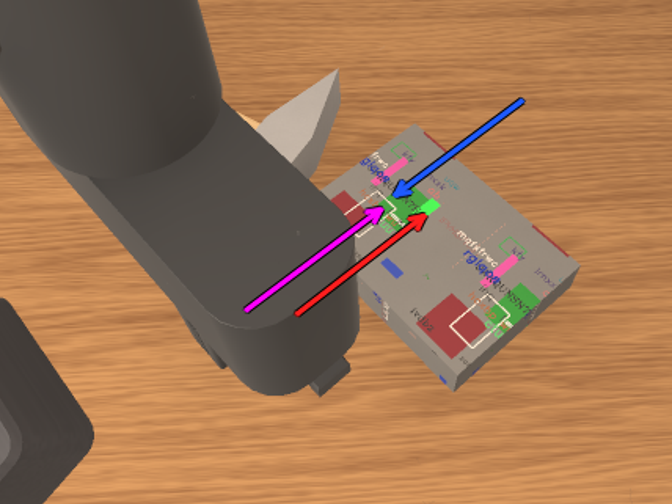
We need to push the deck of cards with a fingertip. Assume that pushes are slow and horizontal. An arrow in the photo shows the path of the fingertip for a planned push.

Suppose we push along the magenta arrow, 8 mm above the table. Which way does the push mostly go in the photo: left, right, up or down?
right

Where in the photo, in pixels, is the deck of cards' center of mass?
(432, 248)

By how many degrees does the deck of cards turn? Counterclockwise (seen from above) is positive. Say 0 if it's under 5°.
-32
